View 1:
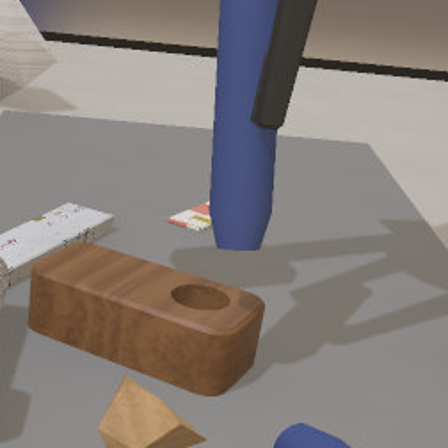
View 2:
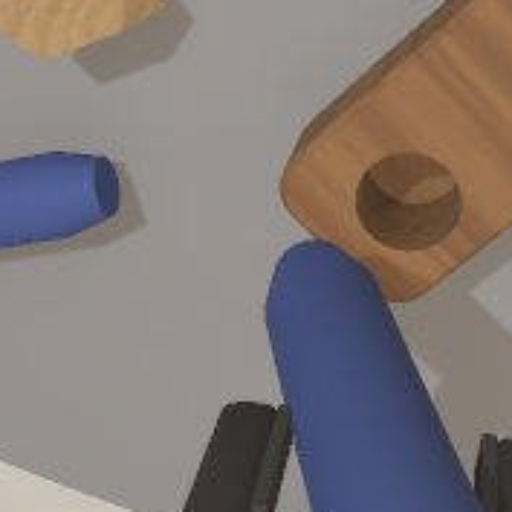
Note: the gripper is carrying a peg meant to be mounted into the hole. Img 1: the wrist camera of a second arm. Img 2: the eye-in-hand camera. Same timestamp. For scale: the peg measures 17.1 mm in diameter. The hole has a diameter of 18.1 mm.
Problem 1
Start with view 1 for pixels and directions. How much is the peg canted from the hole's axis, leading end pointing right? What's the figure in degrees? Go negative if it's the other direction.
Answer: 6
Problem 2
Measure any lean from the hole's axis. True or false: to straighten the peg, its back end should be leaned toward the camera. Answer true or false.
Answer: true
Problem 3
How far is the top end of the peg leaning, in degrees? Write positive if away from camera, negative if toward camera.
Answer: +16°
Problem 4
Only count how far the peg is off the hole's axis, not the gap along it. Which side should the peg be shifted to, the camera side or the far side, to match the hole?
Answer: The far side, 10.7 mm.
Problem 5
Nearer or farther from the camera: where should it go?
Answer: farther
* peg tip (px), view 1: [238, 248]
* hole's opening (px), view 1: [200, 297]
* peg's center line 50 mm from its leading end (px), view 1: [248, 66]
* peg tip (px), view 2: [312, 274]
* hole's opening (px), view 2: [408, 202]
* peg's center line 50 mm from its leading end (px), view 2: [388, 493]
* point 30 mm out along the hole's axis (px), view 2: [396, 288]
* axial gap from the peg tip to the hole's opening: 21.6 mm
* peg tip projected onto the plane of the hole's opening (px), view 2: [330, 215]
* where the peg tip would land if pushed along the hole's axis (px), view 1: [225, 316]
